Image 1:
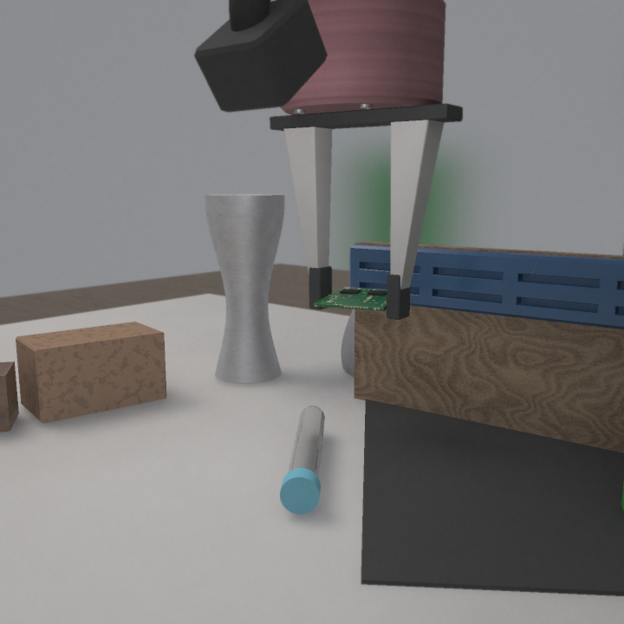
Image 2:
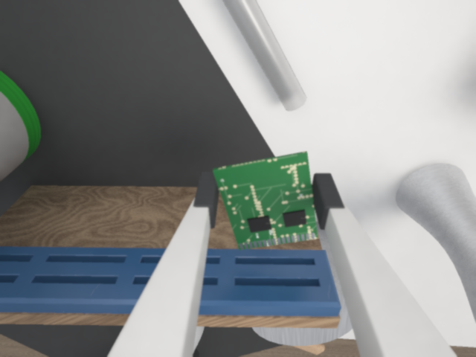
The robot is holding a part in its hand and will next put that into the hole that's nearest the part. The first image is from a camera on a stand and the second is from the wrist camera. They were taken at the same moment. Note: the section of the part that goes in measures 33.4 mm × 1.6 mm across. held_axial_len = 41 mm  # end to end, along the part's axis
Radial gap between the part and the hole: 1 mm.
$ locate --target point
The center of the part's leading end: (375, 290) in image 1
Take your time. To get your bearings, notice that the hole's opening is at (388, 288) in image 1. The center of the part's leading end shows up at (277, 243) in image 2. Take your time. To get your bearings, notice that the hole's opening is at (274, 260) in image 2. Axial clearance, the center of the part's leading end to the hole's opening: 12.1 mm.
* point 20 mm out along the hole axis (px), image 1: (368, 293)
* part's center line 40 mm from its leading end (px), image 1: (348, 306)
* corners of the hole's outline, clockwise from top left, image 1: (359, 282), (419, 287), (419, 295), (359, 289)
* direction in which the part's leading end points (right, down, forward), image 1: [0.38, -0.22, 0.90]
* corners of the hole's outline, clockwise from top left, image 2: (235, 257), (313, 257), (315, 264), (235, 263)
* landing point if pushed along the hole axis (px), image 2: (275, 261)
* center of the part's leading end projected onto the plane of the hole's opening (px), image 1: (387, 287)

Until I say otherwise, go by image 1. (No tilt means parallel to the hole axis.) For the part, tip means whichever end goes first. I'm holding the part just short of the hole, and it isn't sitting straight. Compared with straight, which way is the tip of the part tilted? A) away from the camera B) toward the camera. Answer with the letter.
A

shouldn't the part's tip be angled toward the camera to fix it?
yes

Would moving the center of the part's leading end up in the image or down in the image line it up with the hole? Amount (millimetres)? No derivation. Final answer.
down, 1 mm

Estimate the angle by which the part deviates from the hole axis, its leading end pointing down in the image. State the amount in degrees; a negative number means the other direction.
-6

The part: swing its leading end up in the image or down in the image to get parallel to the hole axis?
down

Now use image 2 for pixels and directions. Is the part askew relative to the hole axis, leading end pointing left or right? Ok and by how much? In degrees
right, 13 degrees

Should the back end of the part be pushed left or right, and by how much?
Right, 13°
